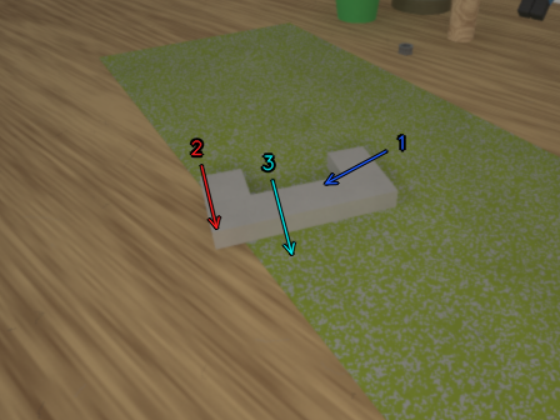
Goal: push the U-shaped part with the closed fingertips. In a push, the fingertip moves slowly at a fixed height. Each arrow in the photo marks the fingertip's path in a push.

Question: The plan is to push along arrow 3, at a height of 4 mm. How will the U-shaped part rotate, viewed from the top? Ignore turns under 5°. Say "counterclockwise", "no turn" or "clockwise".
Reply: counterclockwise
